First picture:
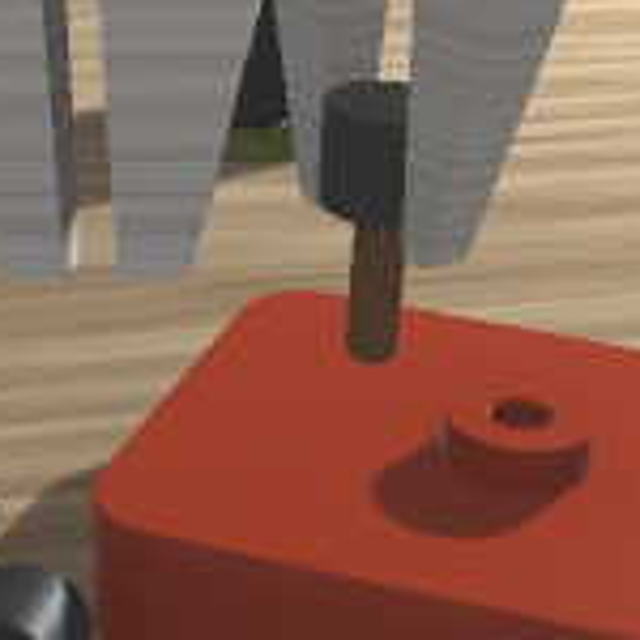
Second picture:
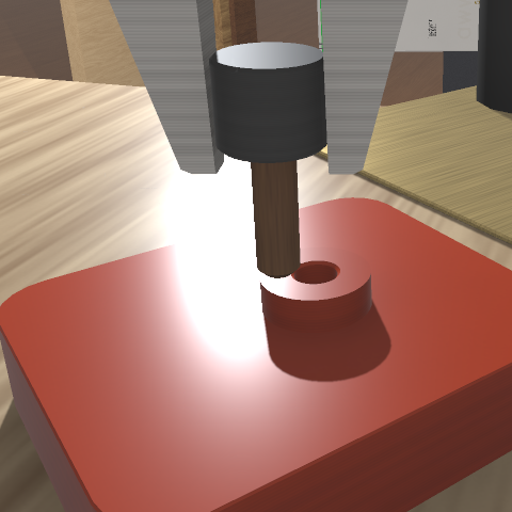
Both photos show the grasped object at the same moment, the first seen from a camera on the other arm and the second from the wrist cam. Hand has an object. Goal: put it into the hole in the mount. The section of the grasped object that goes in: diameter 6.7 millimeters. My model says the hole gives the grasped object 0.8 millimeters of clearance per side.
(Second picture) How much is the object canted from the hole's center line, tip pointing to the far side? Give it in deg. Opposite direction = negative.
1
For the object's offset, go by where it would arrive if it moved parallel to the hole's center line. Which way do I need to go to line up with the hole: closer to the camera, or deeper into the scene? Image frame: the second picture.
Deeper into the scene.
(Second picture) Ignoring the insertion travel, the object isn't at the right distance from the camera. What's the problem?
It's too close to the camera.
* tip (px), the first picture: [371, 355]
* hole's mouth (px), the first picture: [520, 412]
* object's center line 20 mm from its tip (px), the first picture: [382, 211]
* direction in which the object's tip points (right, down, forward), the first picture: [-0.07, 0.89, 0.44]
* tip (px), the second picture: [279, 271]
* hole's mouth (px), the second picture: [315, 272]
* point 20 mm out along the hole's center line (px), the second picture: [311, 174]
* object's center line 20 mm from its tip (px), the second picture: [273, 150]
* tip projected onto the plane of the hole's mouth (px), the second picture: [284, 346]
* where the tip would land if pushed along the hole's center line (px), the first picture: [363, 450]
